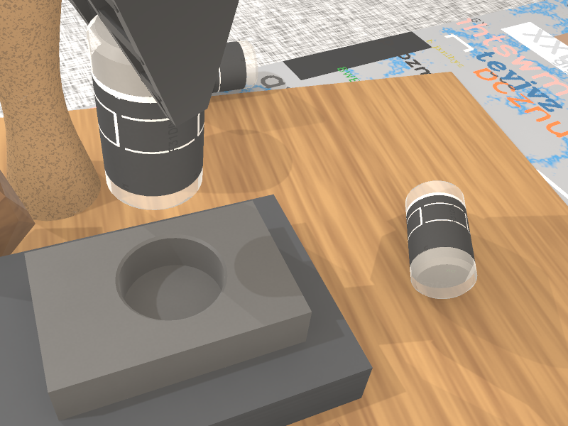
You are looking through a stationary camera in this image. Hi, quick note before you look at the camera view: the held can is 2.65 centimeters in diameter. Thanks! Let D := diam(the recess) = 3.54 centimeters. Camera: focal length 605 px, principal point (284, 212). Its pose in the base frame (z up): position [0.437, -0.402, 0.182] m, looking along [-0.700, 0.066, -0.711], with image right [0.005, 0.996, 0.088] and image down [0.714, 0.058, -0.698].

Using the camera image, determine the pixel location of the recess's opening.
(172, 275)

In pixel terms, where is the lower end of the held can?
(155, 180)

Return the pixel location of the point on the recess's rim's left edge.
(118, 280)

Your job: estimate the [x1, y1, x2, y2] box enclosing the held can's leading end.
[114, 153, 195, 209]

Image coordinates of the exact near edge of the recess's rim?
(175, 318)

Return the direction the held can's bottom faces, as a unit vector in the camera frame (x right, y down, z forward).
[-0.12, 0.67, 0.74]

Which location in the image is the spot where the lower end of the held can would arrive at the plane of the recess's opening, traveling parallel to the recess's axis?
(163, 278)

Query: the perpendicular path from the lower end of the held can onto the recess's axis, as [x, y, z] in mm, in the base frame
[-1.5, 2.6, 0.0]

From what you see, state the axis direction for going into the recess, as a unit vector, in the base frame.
[0.00, 0.00, -1.00]

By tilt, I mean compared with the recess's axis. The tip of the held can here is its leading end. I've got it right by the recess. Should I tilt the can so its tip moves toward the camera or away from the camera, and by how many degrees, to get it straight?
Tip toward the camera, 3°

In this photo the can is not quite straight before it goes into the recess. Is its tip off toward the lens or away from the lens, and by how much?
Away from the lens, 3°

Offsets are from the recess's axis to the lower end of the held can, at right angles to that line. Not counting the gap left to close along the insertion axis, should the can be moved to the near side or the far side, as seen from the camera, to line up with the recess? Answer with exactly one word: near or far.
far

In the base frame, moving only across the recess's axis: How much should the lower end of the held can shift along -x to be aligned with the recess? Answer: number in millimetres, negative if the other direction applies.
1.5

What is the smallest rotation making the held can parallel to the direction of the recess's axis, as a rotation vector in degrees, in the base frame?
[2, -2, 0]
